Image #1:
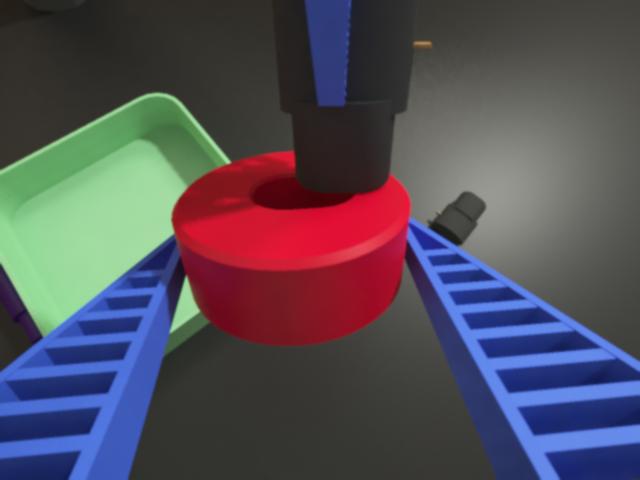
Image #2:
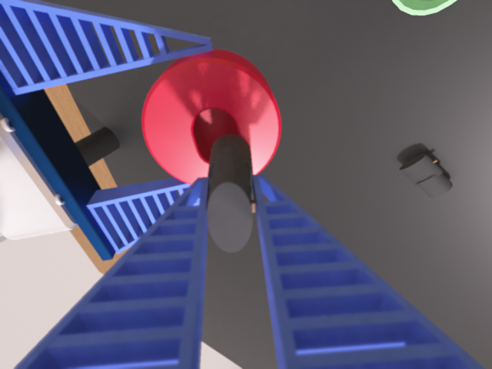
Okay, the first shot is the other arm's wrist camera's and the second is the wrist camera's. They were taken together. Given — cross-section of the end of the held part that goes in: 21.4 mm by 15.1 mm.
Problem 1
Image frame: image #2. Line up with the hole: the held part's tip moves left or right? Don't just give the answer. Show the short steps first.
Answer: Tip at [231, 159], hole at [217, 138]
Gap along the axis ≈ 0.5 mm
Pushed straight in, it lands at [231, 158]
Its miss has a component of 15.0 px right
Scale that way ≈ 2.65 px/mm
Offset = 15.0 / 2.65 = 5.7 mm
=> left

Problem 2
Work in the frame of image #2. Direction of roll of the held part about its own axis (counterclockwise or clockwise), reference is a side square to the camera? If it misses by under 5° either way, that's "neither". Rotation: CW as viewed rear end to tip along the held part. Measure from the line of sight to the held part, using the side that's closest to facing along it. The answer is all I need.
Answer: neither

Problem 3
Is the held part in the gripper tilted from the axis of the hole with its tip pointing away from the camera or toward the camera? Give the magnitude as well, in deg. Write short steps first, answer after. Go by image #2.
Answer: If it were straight, the held part would be seen about 28° from end-on
It's seen about 29° from end-on
Its rear end leans 29 - 28 = 1° away from the camera, so its tip points toward the camera
=> toward, 1°

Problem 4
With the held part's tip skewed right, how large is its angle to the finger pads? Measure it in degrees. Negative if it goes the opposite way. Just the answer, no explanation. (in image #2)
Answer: +2

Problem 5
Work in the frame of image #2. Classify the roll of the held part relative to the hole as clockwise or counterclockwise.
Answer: clockwise

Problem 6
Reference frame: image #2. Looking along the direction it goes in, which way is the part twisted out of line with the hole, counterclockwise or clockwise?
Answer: It's twisted 10° clockwise out of line.

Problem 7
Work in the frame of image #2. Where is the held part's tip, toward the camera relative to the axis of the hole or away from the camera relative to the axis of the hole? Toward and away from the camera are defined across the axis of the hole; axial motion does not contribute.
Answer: away

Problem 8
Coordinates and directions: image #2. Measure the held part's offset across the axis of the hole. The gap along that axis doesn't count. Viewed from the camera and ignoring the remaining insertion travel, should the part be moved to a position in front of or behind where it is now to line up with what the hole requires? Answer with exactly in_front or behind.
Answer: in_front
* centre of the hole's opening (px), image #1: [303, 189]
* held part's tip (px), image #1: [342, 177]
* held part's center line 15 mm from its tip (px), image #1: [342, 111]
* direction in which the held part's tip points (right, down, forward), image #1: [0.02, 0.81, 0.58]
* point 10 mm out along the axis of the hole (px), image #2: [216, 151]
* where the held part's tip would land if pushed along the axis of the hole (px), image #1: [342, 179]
